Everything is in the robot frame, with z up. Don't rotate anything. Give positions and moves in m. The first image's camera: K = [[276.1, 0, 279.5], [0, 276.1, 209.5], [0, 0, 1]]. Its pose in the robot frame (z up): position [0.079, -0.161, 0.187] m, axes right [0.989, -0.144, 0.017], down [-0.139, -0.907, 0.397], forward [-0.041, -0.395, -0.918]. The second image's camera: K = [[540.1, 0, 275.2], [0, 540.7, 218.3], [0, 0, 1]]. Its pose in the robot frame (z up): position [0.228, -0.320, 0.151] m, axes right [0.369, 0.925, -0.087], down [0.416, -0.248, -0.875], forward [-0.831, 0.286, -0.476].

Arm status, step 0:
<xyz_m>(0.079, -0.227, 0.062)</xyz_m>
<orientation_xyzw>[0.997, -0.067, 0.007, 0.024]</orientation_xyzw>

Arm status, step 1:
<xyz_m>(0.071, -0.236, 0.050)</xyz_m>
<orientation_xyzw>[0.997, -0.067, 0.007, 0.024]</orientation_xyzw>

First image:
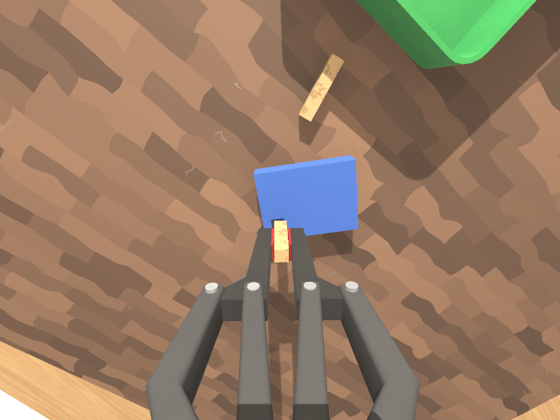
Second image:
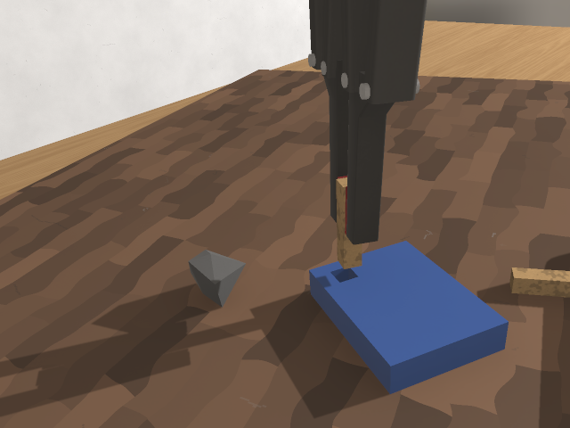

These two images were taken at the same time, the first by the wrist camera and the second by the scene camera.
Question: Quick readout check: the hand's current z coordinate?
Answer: 0.050 m
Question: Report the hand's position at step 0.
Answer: (0.079, -0.227, 0.062)
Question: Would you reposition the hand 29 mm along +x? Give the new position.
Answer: (0.100, -0.236, 0.050)
